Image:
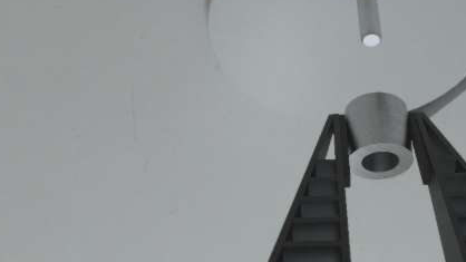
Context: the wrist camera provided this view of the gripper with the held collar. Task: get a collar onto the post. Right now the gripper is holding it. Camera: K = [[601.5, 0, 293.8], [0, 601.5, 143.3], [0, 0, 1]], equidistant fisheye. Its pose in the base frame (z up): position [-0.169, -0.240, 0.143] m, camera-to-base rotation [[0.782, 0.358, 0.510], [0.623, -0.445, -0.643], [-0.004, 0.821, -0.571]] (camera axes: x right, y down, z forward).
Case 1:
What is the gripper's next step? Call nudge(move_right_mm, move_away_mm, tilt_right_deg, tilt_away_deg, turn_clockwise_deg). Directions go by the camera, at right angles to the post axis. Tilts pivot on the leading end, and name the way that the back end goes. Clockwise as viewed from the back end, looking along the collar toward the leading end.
nudge(1.1, 0.2, 0, 0, 0)

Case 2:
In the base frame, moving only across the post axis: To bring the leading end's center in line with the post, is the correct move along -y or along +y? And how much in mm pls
1 mm +y

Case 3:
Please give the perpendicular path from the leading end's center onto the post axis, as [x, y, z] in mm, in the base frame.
[0.8, 0.7, 0.0]

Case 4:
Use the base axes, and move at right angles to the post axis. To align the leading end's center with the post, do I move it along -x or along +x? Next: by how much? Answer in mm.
1 mm +x

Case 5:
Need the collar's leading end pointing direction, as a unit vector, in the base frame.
[0.00, 0.00, -1.00]

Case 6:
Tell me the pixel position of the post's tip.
(371,40)

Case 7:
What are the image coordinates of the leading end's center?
(375,111)

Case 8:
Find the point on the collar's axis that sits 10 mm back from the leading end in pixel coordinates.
(378,137)

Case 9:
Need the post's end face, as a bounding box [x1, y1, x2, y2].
[363, 34, 379, 46]

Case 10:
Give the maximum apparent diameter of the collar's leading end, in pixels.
63

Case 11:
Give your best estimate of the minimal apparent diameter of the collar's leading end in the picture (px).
38

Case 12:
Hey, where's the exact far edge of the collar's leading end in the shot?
(377,129)

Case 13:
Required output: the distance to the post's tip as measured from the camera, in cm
20.8 cm

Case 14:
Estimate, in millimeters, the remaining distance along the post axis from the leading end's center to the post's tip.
31 mm

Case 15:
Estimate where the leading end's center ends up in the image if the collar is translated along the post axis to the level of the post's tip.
(368,40)

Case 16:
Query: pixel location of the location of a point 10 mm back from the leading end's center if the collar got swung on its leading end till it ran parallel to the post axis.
(378,137)
